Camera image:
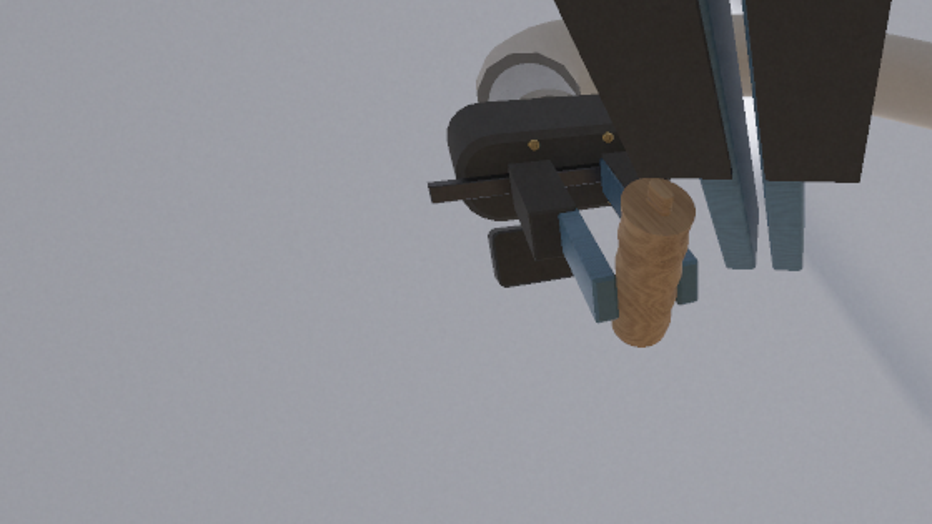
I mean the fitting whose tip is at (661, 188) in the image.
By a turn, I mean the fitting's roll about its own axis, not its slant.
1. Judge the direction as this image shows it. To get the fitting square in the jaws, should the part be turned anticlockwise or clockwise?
Clockwise
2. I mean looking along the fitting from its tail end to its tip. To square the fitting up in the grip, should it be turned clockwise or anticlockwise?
Anticlockwise
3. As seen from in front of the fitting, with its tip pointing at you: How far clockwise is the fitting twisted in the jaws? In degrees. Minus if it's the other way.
-22
